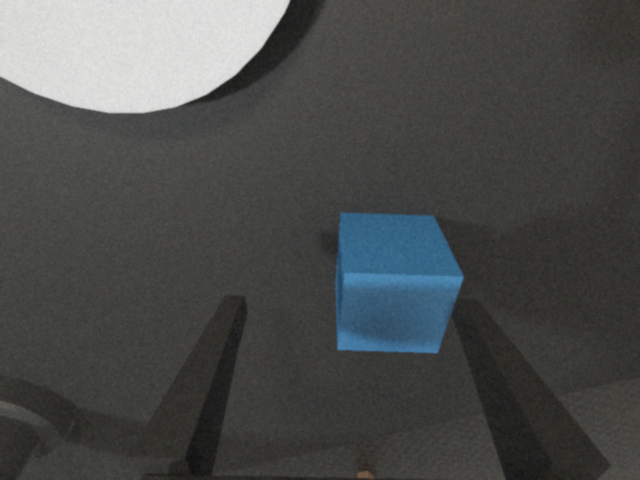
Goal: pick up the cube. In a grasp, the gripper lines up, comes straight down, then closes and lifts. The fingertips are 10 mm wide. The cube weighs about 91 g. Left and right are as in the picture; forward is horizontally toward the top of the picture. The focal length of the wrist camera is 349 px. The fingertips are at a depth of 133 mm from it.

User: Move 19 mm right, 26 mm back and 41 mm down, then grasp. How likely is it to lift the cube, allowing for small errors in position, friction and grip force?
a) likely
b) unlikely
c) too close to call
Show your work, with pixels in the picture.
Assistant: Open fingertips: (303, 284) and (456, 286)
Their height above the table: 15 mm
Way in: clear.
The fingers overlap it by 31 mm from their tips.
Width at the pads: 46 mm
Once gripped, the pads press on it head-on.
Weight: about 91 g
Center of mass: (387, 280), 10 mm horizontally from the middle of where it's gripped
The pads can hold that.
Answer: a

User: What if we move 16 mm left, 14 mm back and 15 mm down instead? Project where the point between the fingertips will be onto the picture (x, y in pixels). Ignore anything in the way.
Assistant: (309, 303)

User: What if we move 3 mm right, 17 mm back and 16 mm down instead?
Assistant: (352, 305)

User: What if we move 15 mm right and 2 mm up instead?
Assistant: (389, 309)

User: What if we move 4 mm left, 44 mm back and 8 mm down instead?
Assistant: (335, 361)

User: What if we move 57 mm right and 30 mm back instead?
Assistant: (479, 357)

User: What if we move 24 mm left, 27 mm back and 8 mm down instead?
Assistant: (291, 336)

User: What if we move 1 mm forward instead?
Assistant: (349, 303)
